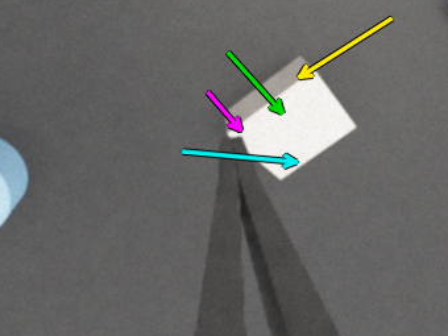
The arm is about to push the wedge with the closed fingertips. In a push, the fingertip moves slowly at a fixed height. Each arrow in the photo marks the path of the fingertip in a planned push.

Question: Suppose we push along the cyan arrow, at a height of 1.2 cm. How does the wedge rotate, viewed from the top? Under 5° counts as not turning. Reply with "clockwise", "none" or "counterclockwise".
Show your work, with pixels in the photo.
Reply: The push goes from [183, 151] to [295, 161].
In the photo, it goes mostly right.
The center of mass is at [285, 116].
The push's line passes below the center of mass.
Pushing right, below the center of mass, turns it counterclockwise.
Answer: counterclockwise
